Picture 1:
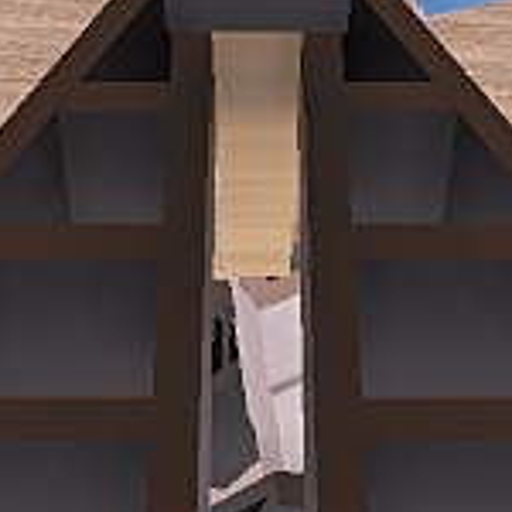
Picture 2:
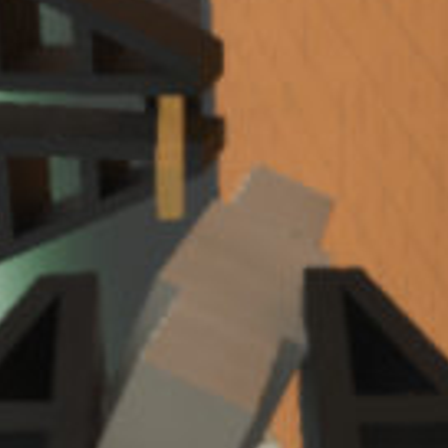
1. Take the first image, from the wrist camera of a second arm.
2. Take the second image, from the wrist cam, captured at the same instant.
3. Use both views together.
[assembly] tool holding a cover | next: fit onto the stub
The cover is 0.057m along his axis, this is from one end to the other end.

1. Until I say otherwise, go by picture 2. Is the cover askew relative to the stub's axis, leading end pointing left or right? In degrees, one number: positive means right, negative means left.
10
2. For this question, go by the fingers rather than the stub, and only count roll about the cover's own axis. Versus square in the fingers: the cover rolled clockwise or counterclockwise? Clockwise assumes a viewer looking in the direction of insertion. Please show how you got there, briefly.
Across its leading end, its midline runs from (230, 215) to (310, 253)
Square in the fingers, that would run from (226, 233) to (314, 235)
So it's rolled about 25° clockwise
Answer: clockwise
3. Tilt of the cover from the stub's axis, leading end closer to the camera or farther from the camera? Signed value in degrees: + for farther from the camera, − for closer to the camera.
5
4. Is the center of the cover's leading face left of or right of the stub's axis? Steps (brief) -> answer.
Leading end at (270, 234), stub at (169, 192)
Gap along the axis ≈ 24.1 mm
Pushed straight on, it lands at (260, 160)
Its miss has a component of 92.5 px right
Scale that way ≈ 9.0 px/mm
Offset = 92.5 / 9.0 = 10.3 mm
Answer: right
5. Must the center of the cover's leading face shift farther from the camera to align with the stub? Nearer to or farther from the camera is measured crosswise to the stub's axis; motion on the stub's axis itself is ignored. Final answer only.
yes
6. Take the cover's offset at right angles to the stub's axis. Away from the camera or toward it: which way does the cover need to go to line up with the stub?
away
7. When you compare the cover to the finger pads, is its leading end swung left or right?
right
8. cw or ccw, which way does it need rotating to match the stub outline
ccw
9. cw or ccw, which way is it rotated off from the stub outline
cw
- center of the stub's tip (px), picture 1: (257, 262)
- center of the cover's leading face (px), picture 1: (289, 259)
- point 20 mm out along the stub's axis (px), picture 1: (257, 336)
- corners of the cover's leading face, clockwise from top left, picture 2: (255, 160), (337, 199), (284, 305), (205, 267)
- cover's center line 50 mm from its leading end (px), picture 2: (179, 424)
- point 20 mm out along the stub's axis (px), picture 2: (167, 255)
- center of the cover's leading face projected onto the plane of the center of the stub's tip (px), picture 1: (294, 162)
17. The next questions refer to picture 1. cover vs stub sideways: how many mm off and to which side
3.2 mm, right
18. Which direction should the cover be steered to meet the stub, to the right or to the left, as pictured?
It should be steered to the left.
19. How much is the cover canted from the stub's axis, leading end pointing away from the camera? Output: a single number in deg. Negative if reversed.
10
